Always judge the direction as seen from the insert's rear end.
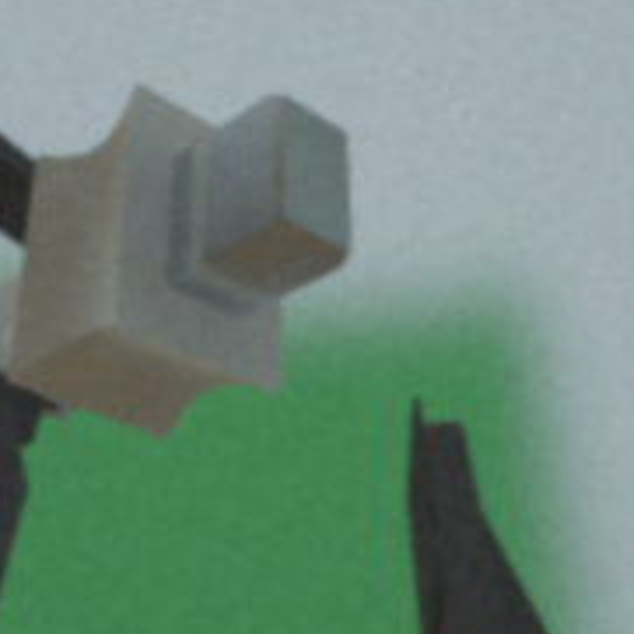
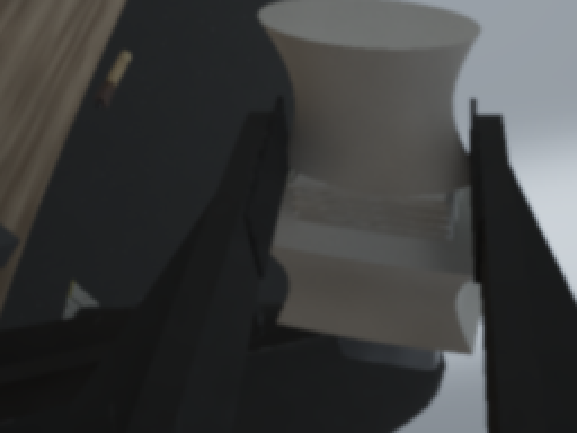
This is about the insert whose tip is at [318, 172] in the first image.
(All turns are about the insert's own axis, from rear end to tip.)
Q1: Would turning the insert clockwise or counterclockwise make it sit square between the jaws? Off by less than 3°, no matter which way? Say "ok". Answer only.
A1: Counterclockwise

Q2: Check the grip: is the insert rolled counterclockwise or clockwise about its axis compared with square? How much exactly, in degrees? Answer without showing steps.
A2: Clockwise, 10.2°
